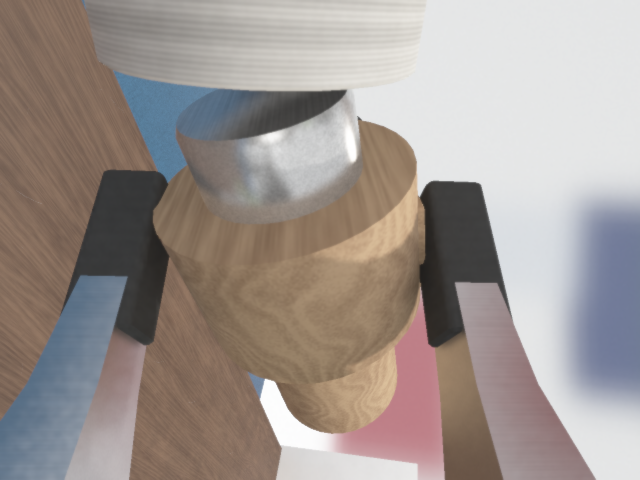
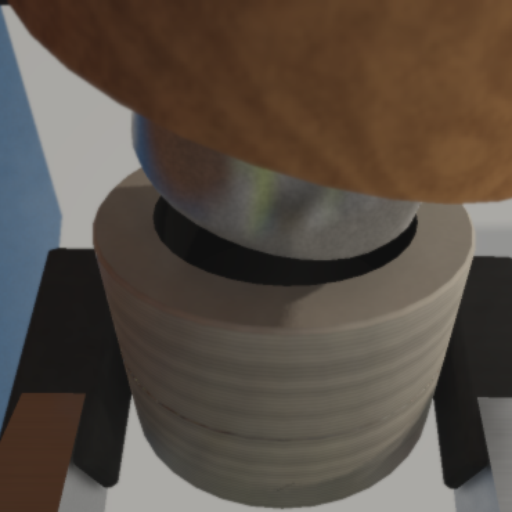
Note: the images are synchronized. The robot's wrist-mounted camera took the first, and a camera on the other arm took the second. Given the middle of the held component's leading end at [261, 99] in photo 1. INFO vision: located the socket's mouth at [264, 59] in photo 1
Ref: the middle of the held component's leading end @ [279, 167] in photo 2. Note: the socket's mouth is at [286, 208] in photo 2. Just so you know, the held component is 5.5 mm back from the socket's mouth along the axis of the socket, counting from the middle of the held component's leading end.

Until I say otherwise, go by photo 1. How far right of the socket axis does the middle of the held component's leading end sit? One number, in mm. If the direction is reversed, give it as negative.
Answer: -0.5
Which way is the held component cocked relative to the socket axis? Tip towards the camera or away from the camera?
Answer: towards
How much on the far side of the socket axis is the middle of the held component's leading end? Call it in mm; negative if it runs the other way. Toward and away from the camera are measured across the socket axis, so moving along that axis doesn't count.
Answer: +2.8
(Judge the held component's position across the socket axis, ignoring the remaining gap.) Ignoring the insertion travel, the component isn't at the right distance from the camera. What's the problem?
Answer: It's too far from the camera.
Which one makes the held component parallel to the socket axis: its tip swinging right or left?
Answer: right
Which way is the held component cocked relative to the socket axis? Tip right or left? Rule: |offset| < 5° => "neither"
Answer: left
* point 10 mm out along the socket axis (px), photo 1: [266, 138]
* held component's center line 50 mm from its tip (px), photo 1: [324, 326]
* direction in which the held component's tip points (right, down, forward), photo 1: [-0.18, -0.76, -0.62]
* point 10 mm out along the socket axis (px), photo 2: [288, 104]
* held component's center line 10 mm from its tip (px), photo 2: [310, 53]
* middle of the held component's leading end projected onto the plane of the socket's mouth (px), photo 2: [279, 221]
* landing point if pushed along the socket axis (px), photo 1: [260, 56]
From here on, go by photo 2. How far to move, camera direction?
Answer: 2.7 mm away from the camera.
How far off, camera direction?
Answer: 2.7 mm too close to the camera.
